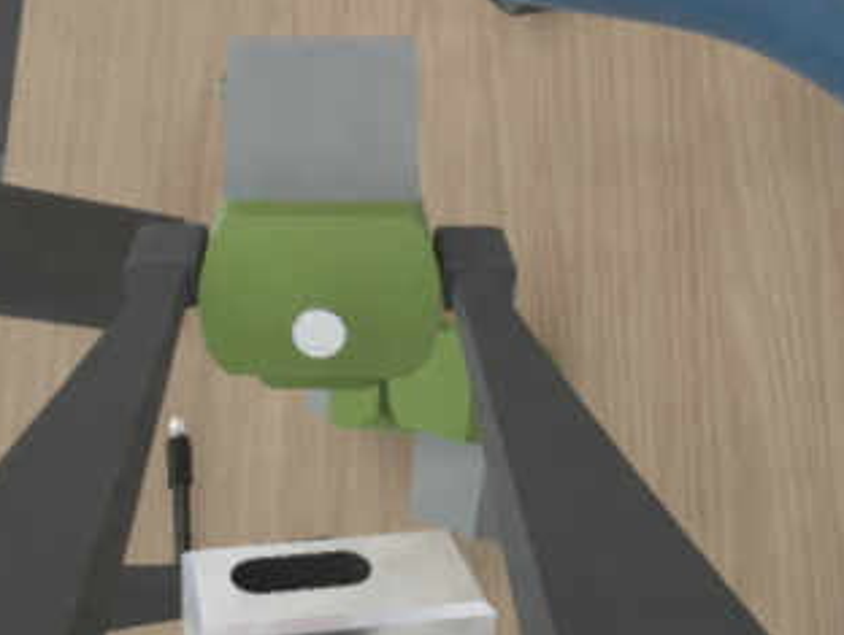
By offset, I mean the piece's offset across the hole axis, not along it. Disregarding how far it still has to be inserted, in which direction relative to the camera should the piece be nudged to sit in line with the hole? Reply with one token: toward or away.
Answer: toward
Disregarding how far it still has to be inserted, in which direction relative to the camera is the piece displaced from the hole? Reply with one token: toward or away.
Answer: away
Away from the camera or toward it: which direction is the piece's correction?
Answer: Toward the camera.
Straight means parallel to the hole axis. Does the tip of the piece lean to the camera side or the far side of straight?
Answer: It leans to the far side, by 4°.
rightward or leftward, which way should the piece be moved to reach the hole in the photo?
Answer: leftward
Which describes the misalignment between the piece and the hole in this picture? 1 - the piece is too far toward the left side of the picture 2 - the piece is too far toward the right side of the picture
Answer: 2
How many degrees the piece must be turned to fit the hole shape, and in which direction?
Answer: 12° counterclockwise
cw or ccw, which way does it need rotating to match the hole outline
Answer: ccw
